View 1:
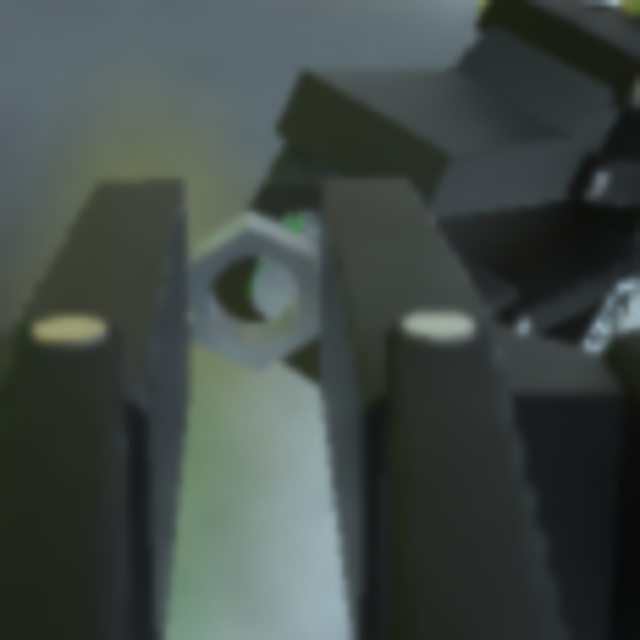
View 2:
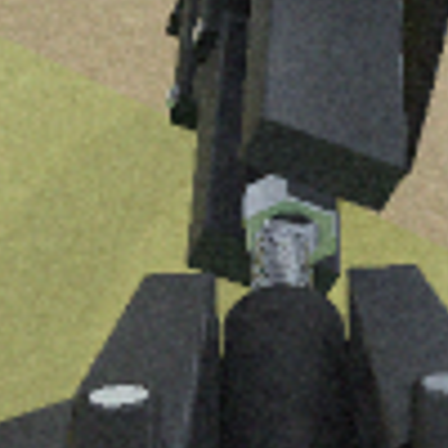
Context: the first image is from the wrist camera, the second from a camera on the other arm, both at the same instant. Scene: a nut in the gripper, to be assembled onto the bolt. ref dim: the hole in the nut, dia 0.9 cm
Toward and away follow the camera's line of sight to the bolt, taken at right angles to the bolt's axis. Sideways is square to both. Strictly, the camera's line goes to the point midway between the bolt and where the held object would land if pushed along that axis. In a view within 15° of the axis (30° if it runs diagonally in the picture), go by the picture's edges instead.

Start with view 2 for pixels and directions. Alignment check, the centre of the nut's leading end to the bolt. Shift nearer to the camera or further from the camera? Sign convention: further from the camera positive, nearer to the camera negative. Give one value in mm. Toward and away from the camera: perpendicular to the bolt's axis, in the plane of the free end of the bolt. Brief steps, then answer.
View 2: leading end at [290, 235], bolt at [280, 243]
View 1: leading end at [253, 280], bolt at [287, 289]
Let g be the gap along the axis, d the offset away from view 2's camera, and s the offset to the right in view 2
s ≈ 1.5 mm
In view 2 it looks 1.1 mm out along the axis: 0.58 g - 0.82 d + 0.01 s = 1.1
In view 1 it looks -3.5 mm across the axis (right is positive): -1.0 d + 0.1 s = -3.5
Solving: g = 7.0 mm, d = 3.6 mm
=> -3.6
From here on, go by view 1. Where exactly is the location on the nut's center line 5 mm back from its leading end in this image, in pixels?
[254, 295]
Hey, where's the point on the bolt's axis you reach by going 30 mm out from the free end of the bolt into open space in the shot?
[251, 387]
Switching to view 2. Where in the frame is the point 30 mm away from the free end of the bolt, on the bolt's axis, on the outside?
[275, 132]
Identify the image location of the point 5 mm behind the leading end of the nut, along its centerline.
[290, 213]
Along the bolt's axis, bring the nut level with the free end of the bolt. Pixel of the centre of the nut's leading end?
[291, 264]
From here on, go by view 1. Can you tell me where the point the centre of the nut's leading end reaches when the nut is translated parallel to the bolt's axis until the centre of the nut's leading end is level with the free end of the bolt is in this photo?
[262, 262]
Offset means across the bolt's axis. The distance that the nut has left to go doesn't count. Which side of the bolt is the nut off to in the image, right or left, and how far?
Left, 3.5 mm
